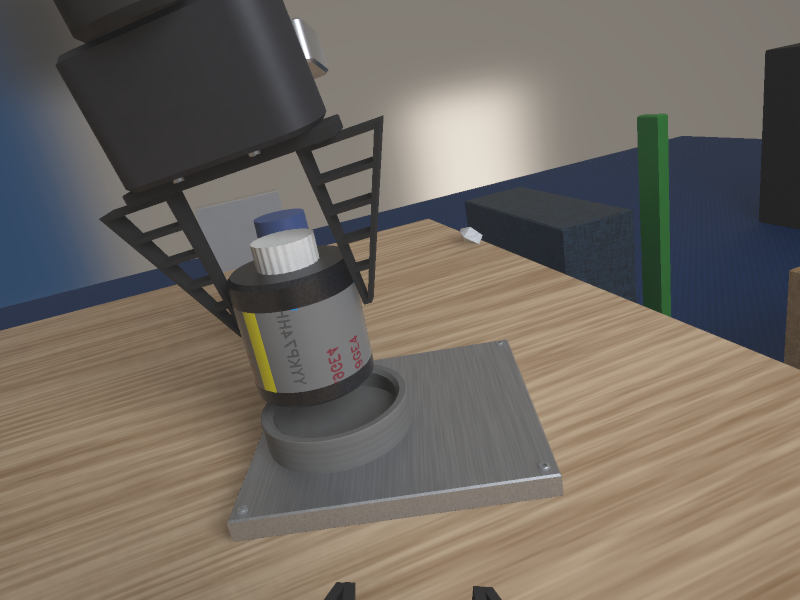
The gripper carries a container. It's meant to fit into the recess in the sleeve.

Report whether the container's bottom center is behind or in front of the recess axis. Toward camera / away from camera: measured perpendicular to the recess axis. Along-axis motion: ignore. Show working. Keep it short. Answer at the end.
Bottom at (317, 378), recess at (333, 398)
Gap along the axis ≈ 9.7 mm
Pushed straight in, it lands at (321, 395)
Its miss has a component of 6.2 px away from the viewer
Scale that way ≈ 0.99 px/mm
Offset = 6.2 / 0.99 = 6.3 mm
So: behind
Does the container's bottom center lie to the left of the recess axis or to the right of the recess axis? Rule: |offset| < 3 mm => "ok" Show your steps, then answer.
Bottom at (317, 378), recess at (333, 398)
Gap along the axis ≈ 9.7 mm
Pushed straight in, it lands at (321, 395)
Its miss has a component of 10.7 px to the left
Scale that way ≈ 2.11 px/mm
Offset = 10.7 / 2.11 = 5.1 mm
So: left
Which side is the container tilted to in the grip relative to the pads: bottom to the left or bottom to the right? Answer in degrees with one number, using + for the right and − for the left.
-9
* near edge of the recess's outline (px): (342, 430)
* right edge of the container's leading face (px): (370, 364)
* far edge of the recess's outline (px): (326, 372)
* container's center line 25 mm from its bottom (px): (305, 330)
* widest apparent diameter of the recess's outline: 126 px
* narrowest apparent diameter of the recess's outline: 60 px
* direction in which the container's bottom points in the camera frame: [0.17, 0.92, 0.35]
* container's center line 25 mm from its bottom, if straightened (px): (305, 330)
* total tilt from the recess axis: 0°
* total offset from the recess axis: 8.0 mm
